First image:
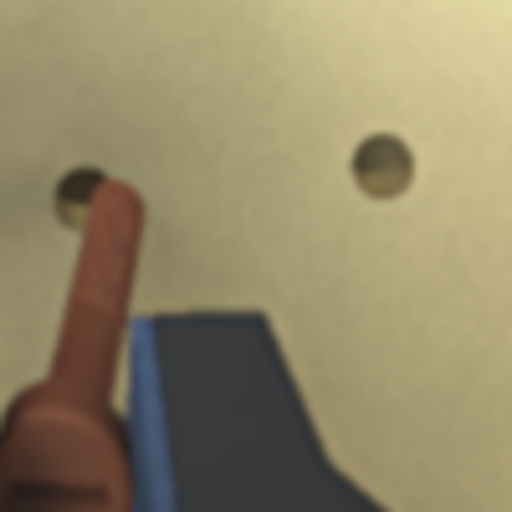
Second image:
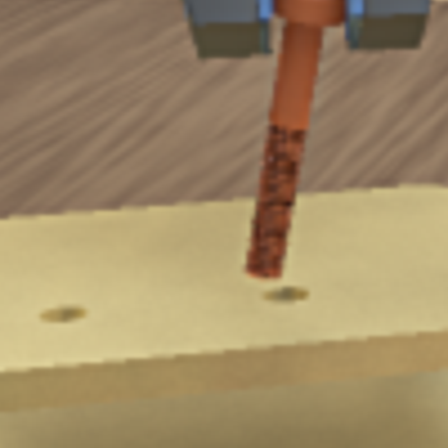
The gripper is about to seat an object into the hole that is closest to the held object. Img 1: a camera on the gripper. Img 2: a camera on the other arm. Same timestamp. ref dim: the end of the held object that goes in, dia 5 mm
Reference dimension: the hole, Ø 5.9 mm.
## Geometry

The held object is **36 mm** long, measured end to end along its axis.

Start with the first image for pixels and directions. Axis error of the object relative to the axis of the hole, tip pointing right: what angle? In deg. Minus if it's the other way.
+12.2
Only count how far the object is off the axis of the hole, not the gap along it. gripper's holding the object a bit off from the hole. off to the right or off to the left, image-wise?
to the right
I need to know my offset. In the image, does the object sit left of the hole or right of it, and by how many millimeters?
Right of it, 2.8 mm
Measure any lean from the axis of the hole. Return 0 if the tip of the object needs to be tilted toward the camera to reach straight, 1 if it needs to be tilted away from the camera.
0
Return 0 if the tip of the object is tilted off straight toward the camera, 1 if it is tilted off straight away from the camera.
1
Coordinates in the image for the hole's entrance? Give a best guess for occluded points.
[85, 200]
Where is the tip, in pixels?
[119, 207]
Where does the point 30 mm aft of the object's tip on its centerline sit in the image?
[71, 430]
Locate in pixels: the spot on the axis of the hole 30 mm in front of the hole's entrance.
[124, 424]
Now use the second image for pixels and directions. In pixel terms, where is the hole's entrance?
[286, 294]
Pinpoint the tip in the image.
[263, 274]
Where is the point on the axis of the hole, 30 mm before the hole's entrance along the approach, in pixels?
[271, 55]
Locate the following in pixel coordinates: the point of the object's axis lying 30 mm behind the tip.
[302, 36]
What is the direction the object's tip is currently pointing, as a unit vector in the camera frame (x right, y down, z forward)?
[-0.20, 0.91, 0.36]
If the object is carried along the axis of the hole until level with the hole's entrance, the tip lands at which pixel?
[264, 298]
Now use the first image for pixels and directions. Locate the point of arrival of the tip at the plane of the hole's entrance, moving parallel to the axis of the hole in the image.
[115, 189]
